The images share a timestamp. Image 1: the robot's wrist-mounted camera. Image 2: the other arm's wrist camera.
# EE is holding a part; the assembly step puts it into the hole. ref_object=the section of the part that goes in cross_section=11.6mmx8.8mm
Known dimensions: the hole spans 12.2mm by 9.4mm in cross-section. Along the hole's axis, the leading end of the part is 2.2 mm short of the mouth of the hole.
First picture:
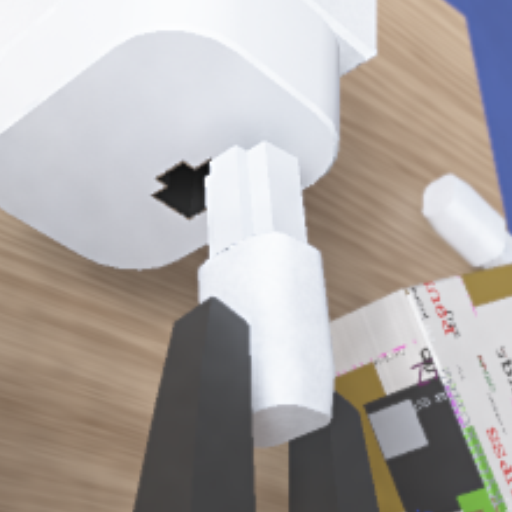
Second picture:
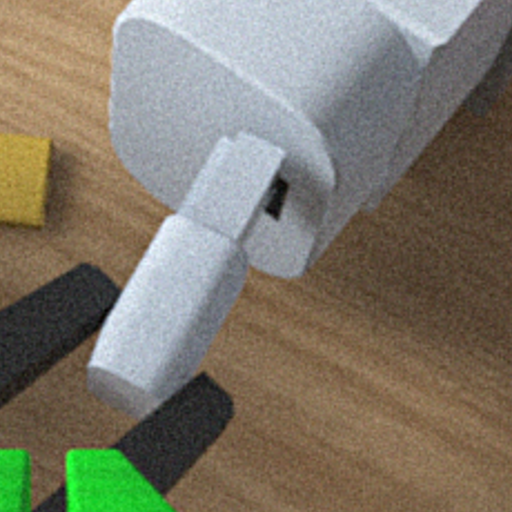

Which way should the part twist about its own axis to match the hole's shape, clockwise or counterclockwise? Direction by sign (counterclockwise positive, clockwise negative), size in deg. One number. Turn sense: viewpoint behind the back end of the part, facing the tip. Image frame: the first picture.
0
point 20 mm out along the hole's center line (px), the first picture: (186, 305)
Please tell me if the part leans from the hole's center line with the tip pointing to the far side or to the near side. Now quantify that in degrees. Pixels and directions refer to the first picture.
6 degrees to the near side
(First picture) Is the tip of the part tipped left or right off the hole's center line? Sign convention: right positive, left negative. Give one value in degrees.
-8
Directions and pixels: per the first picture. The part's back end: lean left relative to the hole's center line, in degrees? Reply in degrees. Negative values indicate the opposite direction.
-8
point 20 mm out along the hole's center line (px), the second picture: (174, 290)
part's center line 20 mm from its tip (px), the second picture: (189, 281)
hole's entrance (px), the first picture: (199, 190)
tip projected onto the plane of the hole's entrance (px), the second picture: (268, 148)
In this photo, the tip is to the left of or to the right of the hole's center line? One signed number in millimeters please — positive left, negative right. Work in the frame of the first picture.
-7.0
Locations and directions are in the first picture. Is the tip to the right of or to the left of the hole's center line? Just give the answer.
right
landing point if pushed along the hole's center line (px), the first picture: (251, 154)
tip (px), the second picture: (258, 160)
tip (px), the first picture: (250, 166)
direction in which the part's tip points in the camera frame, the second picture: [0.49, -0.82, 0.31]
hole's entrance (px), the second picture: (262, 187)
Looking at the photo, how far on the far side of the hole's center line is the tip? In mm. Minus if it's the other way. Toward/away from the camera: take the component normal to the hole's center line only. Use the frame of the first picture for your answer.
-8.9
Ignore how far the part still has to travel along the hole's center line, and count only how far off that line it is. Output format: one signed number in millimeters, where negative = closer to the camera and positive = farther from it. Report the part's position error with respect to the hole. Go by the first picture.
-8.9
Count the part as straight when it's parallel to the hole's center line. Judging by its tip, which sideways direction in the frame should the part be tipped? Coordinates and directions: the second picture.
Right
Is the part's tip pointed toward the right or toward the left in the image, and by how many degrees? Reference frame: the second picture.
Toward the left, 10°
